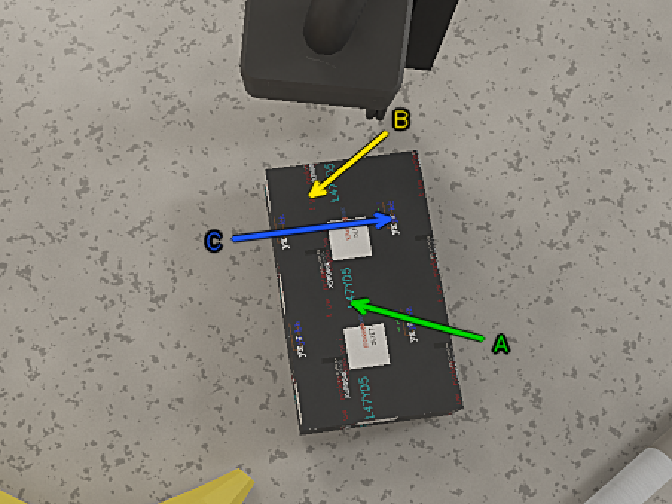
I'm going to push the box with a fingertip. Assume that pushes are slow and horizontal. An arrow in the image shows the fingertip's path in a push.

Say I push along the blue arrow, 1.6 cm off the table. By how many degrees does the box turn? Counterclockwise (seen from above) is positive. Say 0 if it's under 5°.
-40
